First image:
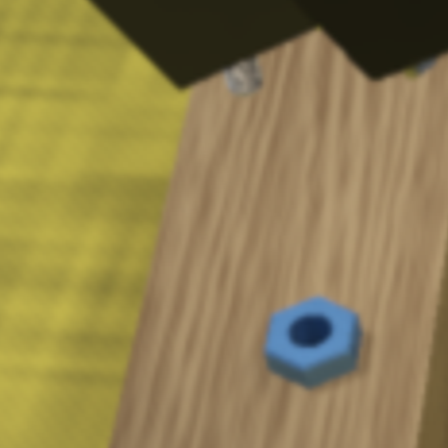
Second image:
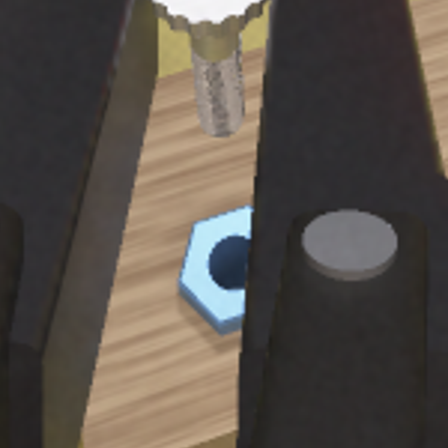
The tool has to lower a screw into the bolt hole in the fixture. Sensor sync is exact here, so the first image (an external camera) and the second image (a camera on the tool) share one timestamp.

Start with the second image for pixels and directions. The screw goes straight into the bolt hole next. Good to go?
Yes. It's lined up and straight, so guide it straight in.
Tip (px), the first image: [246, 84]
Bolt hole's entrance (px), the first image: [310, 330]
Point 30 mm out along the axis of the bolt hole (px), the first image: [263, 152]
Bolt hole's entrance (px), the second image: [234, 262]
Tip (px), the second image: [221, 115]
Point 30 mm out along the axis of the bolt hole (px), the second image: [226, 158]
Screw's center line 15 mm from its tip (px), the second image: [215, 41]
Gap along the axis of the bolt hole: 41 mm
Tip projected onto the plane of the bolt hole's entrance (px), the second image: [233, 264]
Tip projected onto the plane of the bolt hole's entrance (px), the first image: [311, 332]
